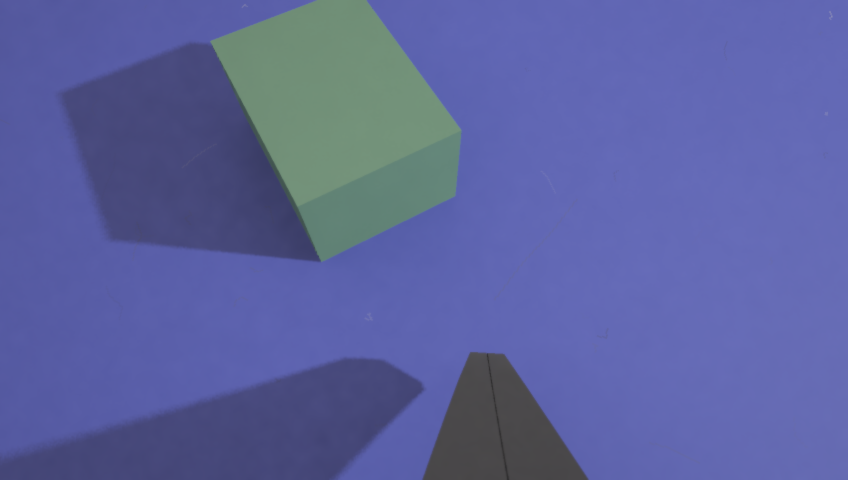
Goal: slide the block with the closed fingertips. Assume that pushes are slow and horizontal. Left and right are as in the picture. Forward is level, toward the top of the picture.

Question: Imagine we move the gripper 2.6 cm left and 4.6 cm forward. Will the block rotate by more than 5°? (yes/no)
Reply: no

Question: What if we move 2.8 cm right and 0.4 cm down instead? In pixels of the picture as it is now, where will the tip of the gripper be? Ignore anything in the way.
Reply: (623, 370)

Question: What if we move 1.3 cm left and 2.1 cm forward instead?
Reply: (421, 265)

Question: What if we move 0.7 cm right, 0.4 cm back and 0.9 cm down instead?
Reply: (513, 394)

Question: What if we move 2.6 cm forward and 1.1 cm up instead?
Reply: (483, 224)

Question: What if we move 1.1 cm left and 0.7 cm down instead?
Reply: (428, 373)
